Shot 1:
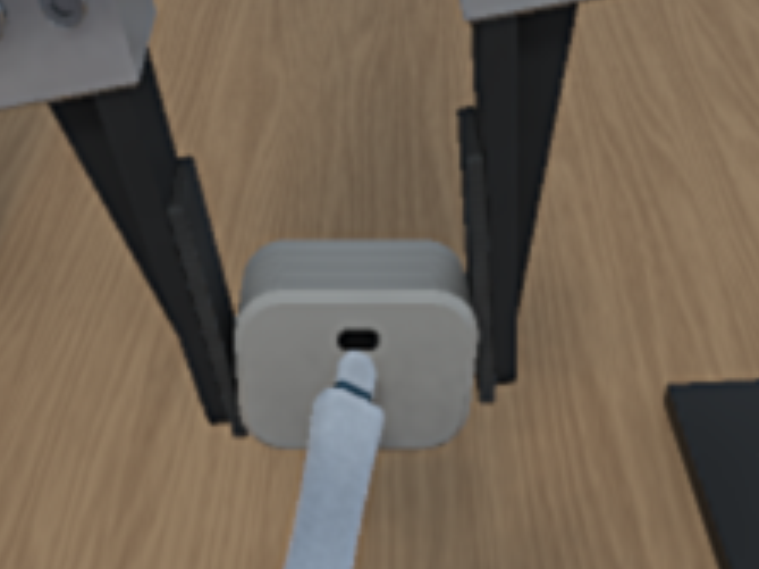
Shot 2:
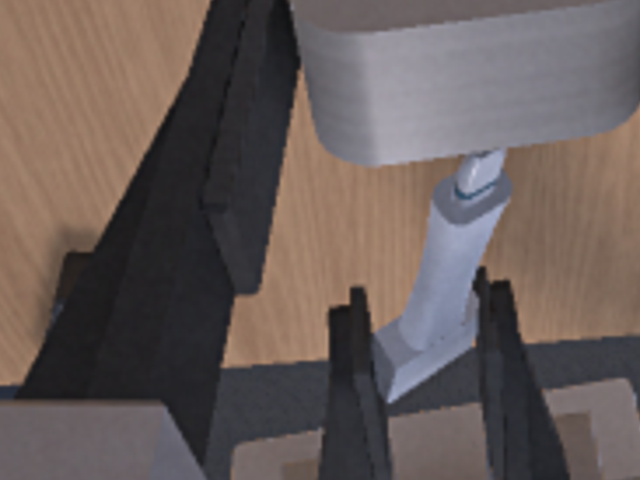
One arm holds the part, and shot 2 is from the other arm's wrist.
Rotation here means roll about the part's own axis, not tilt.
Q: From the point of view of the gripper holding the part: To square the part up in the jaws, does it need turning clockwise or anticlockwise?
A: Anticlockwise

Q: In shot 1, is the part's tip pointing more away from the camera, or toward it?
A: Away
